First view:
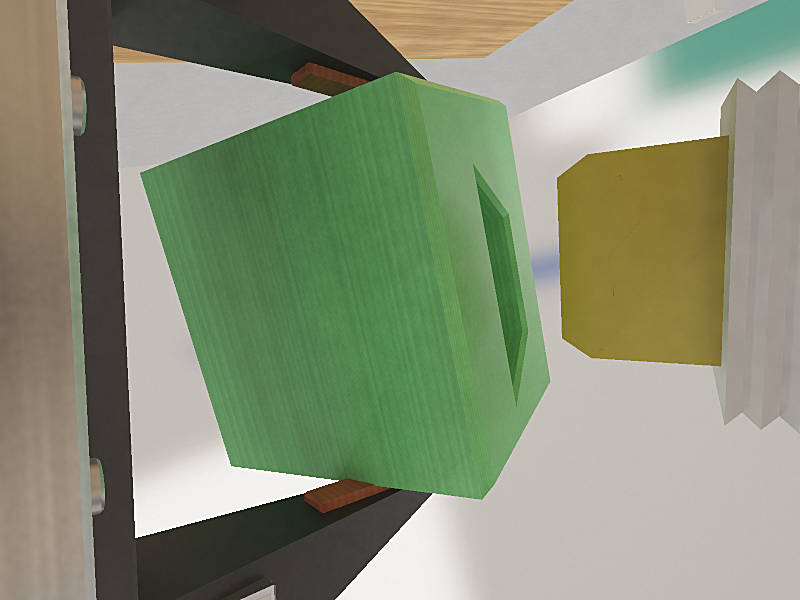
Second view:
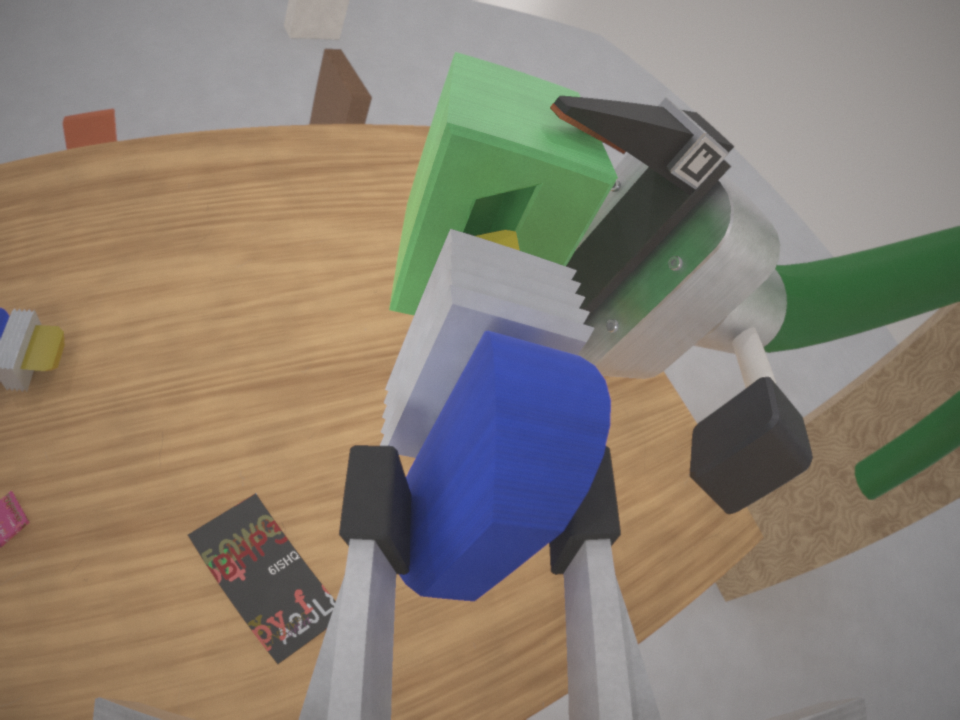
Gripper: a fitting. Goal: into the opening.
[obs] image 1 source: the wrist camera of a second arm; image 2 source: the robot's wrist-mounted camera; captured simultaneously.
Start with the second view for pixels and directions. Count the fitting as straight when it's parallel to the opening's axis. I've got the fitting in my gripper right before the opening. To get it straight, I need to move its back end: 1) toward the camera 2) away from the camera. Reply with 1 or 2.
2
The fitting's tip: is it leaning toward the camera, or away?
away
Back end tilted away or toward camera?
toward
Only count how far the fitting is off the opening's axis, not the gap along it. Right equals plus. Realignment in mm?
4 mm
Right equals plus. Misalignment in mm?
-4 mm
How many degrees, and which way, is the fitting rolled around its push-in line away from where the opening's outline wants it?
4° clockwise.
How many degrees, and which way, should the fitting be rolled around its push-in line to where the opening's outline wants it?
4° counterclockwise.
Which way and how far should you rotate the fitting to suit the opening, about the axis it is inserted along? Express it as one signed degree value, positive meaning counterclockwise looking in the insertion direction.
+4°
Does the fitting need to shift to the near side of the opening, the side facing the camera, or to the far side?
near
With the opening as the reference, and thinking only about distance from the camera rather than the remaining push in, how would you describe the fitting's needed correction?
Closer to the camera
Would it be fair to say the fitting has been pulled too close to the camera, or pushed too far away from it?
pushed
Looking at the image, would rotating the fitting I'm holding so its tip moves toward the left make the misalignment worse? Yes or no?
Yes
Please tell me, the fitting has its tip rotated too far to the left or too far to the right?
Too far to the left.
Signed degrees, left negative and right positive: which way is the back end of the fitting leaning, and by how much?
+2°
